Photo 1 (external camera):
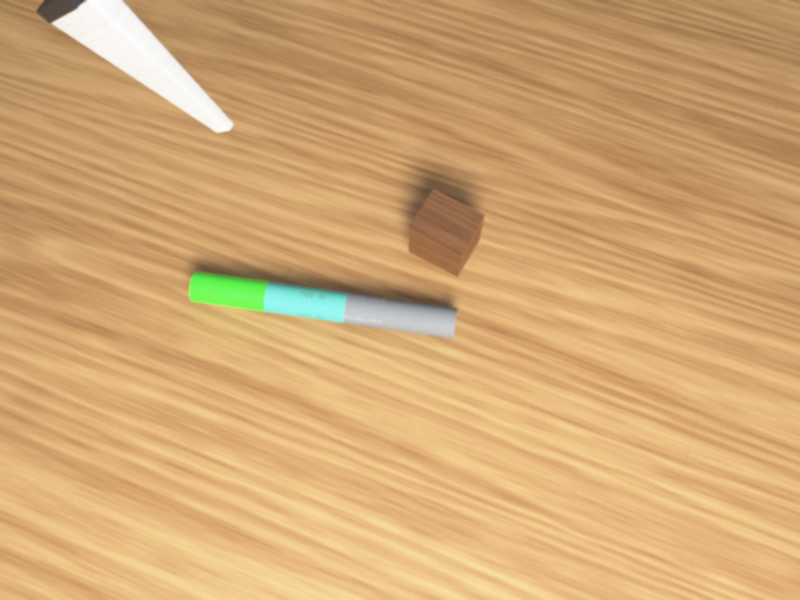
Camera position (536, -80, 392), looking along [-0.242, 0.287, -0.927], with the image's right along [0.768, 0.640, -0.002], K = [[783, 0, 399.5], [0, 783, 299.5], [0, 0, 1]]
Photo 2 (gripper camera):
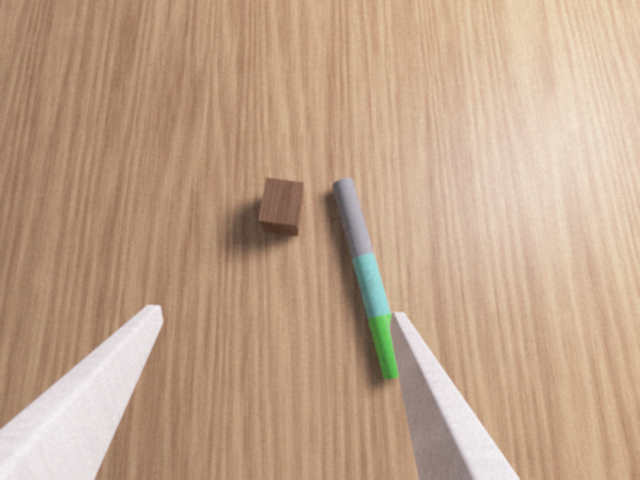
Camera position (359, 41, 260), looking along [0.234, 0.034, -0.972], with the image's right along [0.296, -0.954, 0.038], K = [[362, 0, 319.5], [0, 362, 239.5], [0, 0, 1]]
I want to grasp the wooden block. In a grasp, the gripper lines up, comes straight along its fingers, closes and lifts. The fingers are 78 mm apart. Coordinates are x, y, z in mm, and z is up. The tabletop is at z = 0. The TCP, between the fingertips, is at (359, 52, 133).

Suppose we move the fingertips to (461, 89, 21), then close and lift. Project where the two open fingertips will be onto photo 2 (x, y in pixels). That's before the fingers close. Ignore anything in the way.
(230, 163) and (339, 167)

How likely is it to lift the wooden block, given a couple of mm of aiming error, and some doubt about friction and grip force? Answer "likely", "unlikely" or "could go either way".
could go either way

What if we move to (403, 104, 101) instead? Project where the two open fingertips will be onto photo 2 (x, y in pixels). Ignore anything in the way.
(118, 188) and (289, 194)

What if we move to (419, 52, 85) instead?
(245, 201) and (398, 206)

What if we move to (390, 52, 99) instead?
(218, 250) and (389, 256)

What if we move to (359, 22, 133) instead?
(245, 340) and (473, 346)

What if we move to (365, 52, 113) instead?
(186, 301) and (382, 307)

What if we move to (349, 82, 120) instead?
(88, 317) and (299, 323)

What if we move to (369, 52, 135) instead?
(171, 284) and (398, 291)
